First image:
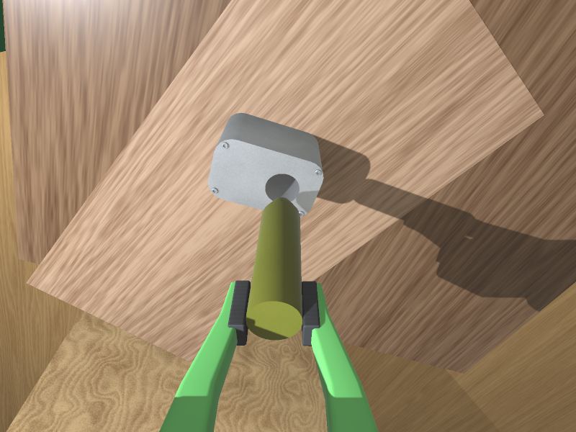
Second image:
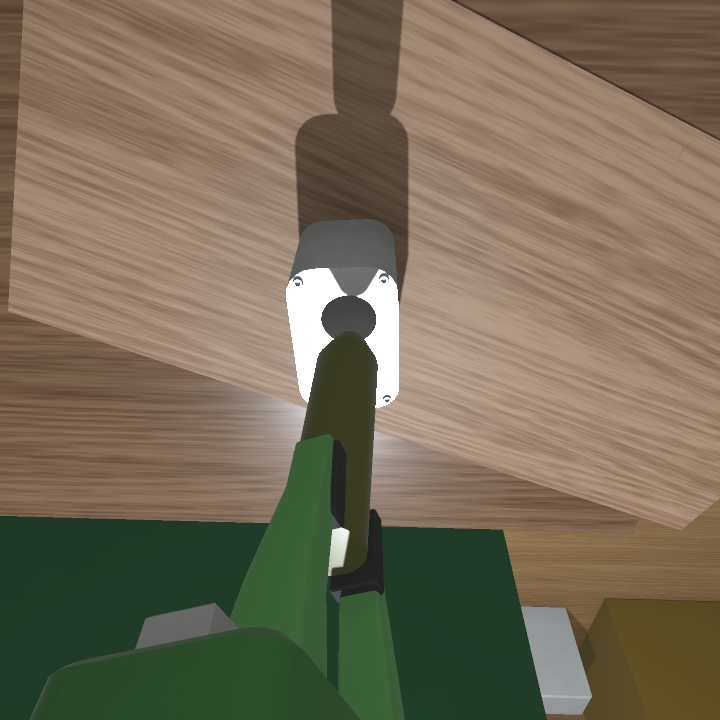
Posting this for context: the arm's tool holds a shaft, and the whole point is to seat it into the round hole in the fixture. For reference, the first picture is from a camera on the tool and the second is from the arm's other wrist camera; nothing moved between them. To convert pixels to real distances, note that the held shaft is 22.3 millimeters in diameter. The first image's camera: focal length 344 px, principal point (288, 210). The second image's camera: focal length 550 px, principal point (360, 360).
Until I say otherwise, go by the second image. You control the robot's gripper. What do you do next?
Swing the shaft's tail end 2.3° to the right, pivoting on its tip. Shift the shaft 1.0 mm to the left. Then slide it straight in.
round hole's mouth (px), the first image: (282, 189)
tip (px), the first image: (281, 205)
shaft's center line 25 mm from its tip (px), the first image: (280, 228)
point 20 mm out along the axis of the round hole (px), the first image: (281, 205)
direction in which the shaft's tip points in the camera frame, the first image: [0.02, -0.52, 0.85]
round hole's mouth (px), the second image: (348, 319)
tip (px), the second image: (349, 343)
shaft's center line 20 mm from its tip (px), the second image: (345, 377)
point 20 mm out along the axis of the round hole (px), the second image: (347, 347)
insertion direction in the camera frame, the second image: [0.02, -0.58, 0.81]
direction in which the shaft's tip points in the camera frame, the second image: [0.06, -0.60, 0.80]
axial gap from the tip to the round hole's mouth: 18.1 mm
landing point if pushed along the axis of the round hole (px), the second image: (351, 319)
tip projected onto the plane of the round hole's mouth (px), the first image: (282, 190)

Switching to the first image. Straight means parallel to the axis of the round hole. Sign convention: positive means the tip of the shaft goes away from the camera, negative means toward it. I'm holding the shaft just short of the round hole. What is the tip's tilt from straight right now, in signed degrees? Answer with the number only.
2.8

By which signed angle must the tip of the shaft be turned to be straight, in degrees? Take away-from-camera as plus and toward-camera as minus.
-2.8°
